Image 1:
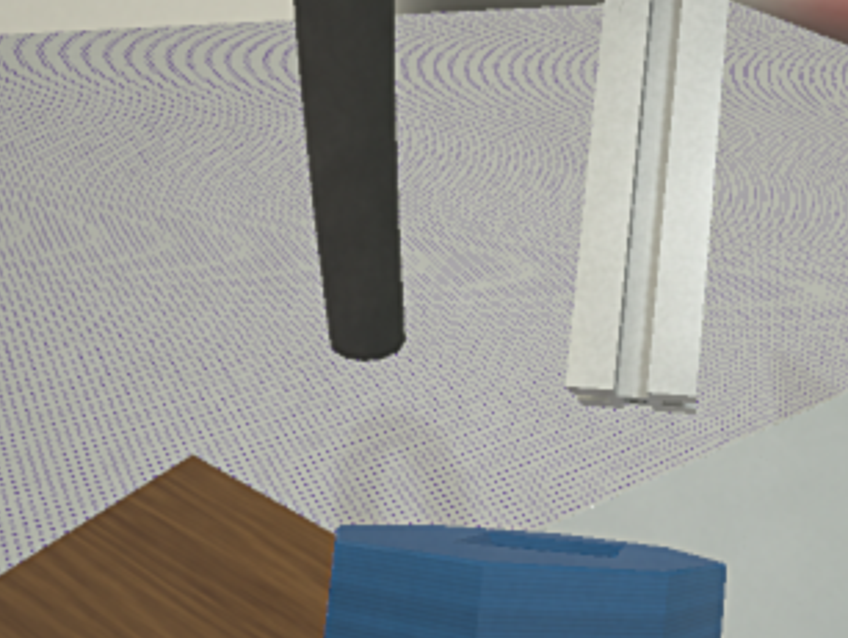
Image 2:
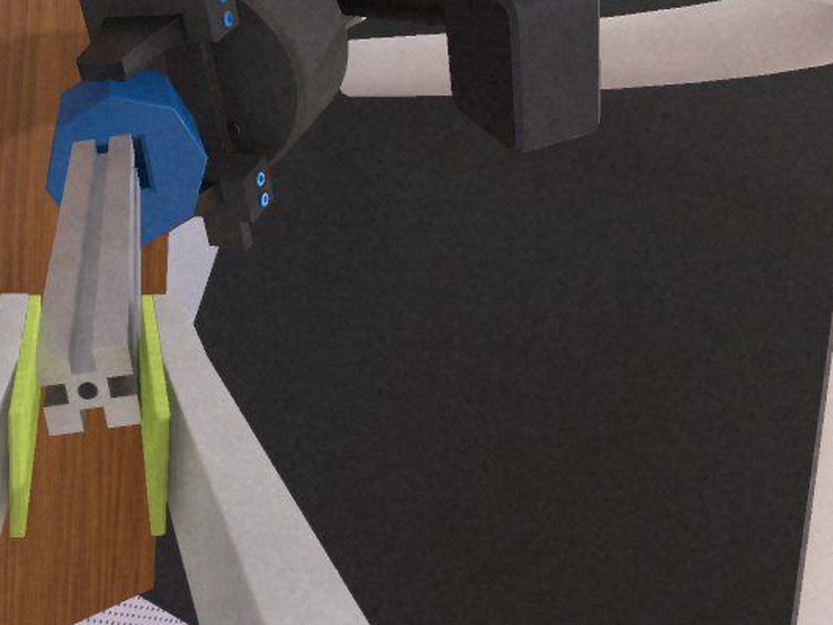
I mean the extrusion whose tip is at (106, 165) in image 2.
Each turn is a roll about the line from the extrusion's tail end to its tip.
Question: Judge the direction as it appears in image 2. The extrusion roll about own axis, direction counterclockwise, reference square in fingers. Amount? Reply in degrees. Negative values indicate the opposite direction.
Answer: 10
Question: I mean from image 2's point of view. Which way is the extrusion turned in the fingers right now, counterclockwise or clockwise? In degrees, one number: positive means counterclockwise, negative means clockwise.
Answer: 10
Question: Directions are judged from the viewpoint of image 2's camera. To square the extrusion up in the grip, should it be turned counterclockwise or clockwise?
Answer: clockwise
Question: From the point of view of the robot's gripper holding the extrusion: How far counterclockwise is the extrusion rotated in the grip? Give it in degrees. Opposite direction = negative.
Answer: 10
